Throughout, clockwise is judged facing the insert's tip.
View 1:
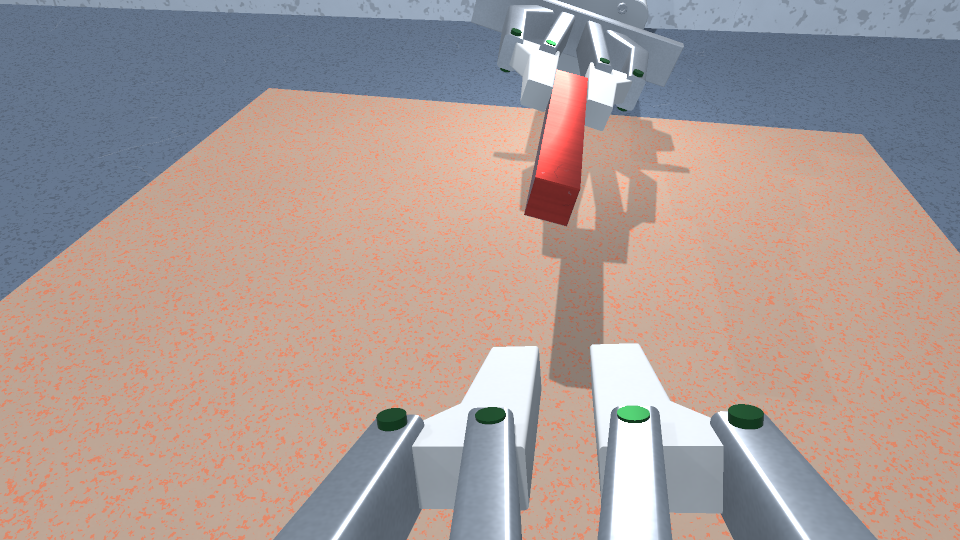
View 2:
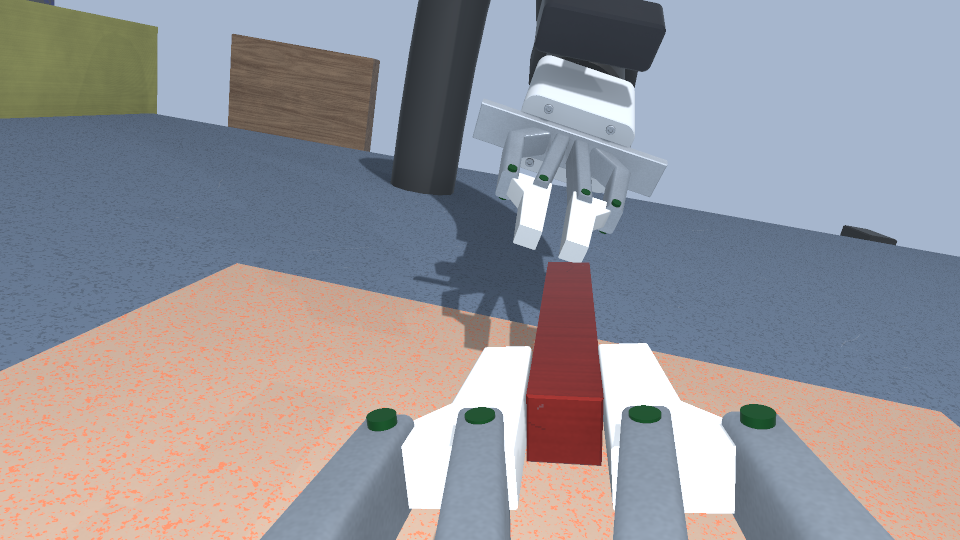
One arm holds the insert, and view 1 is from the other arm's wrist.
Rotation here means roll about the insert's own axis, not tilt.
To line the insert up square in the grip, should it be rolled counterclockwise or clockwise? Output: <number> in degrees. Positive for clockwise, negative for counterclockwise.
+3
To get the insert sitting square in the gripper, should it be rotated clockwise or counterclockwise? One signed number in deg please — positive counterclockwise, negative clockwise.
-3
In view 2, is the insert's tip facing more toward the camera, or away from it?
Away
